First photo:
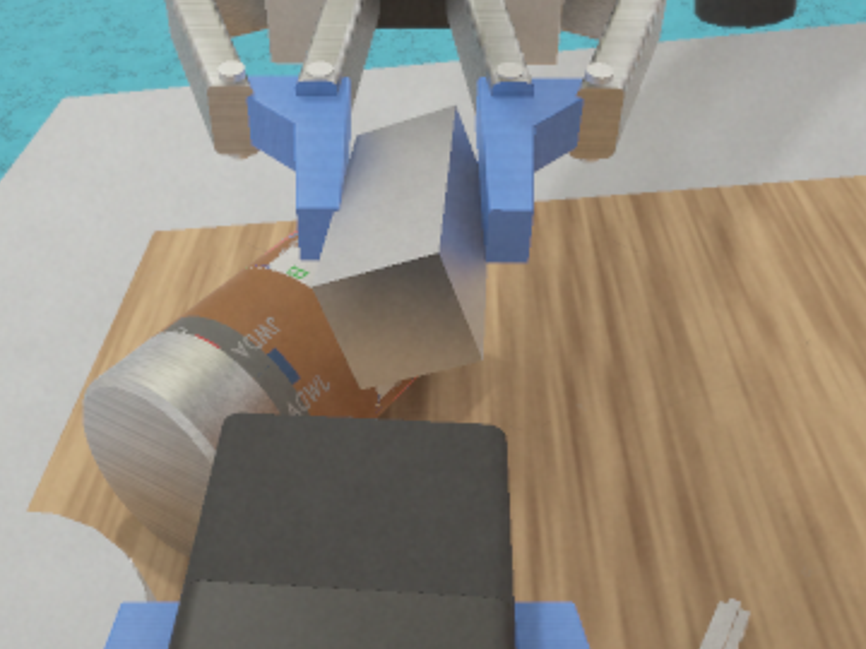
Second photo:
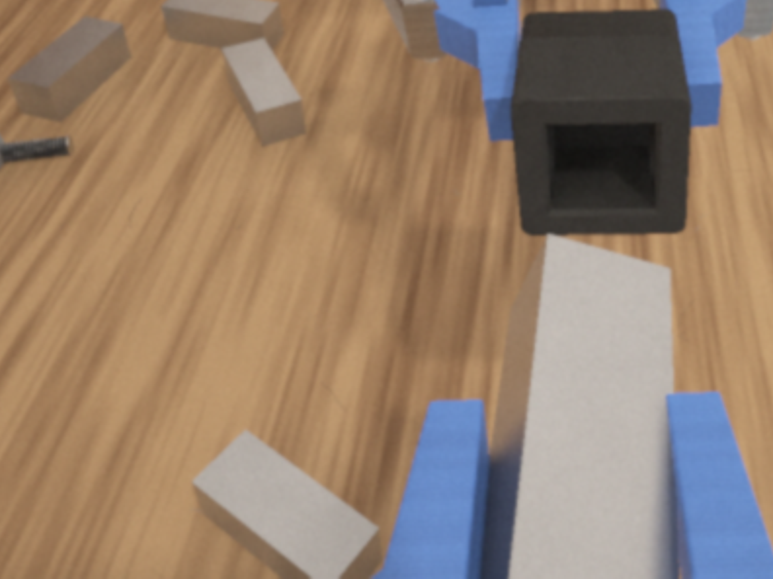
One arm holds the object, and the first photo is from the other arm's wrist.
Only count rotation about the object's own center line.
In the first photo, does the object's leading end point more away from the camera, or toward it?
Toward
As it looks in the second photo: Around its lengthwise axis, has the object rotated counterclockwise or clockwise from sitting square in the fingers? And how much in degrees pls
Clockwise, 21°
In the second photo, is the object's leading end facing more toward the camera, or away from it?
Away
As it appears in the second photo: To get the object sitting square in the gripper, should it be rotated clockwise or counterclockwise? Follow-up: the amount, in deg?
Counterclockwise, 21°
